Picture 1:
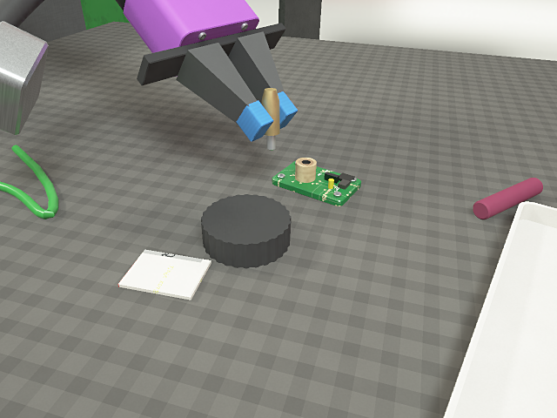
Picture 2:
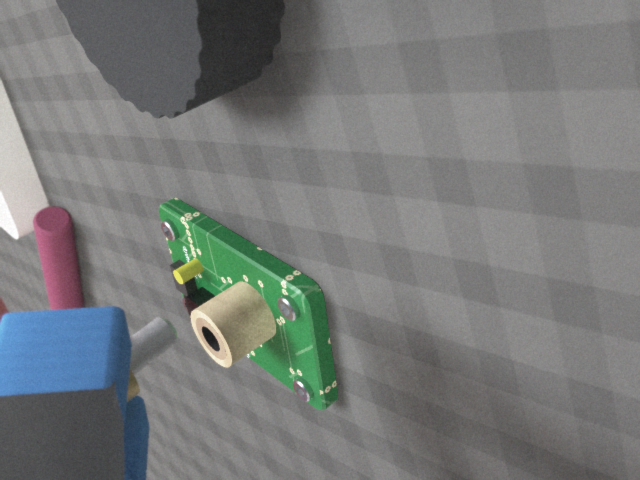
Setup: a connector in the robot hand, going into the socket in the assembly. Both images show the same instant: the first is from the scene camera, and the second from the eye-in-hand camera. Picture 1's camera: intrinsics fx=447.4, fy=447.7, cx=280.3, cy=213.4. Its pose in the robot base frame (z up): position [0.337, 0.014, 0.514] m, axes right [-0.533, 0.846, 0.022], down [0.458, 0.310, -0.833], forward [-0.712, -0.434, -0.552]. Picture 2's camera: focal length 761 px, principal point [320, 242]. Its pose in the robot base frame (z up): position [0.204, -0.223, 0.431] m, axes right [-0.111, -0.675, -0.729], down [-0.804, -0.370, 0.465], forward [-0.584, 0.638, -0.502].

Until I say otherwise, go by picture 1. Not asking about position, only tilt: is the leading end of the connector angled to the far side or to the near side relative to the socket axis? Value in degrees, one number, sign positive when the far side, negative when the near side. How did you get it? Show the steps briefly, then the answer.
If it were straight, the connector would be seen about 65° from end-on
It's seen about 69° from end-on
Its back end leans 69 - 65 = 4° to the far side, so its leading end points to the near side
Answer: -4
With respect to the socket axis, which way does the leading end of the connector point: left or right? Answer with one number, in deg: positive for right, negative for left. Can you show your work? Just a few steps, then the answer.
Leading end at [271, 149]
30 mm back along its center line: [270, 102]
If it were straight, that would be at [271, 103]
The difference has a component of 1.4 px left
At about 1.66 px/mm, that's 1.4 / 1.66 = 0.8 mm
Its back end leans asin(0.8 / 30) = 2° that way, so its leading end points right
Answer: 2
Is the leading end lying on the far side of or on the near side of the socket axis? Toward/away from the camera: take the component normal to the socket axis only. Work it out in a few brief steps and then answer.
Picture 1: leading end at [271, 149], socket at [306, 162]
Picture 2: leading end at [170, 327], socket at [210, 338]
Let g be the gap along the axis, d the offset away from picture 1's camera, and s the offset to the right in picture 1
s ≈ -23.2 mm
In picture 1 it looks 6.8 mm out along the axis: 0.89 g + 0.45 d + 0.02 s = 6.8
In picture 2 it looks -5.5 mm across the axis (down is positive): 0.97 d - 0.24 s = -5.5
Solving: g = 13.9 mm, d = -11.4 mm
Answer: Near side
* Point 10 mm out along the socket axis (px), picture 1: [306, 148]
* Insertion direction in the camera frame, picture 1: [-0.02, 0.83, 0.55]
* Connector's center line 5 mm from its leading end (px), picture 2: [147, 344]
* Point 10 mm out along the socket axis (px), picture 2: [171, 364]
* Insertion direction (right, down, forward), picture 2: [0.73, -0.46, 0.50]
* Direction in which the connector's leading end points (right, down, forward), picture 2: [0.68, -0.53, 0.51]
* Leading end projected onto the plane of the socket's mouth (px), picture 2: [233, 287]
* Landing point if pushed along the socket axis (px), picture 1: [271, 168]
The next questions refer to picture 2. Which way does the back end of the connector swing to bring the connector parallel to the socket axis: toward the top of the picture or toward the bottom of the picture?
Up
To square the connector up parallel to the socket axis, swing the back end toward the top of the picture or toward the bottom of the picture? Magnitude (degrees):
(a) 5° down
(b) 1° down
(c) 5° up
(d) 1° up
c
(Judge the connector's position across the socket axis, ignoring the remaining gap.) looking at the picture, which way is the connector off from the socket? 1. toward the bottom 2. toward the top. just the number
2
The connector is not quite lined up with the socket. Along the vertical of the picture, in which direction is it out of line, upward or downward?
Upward
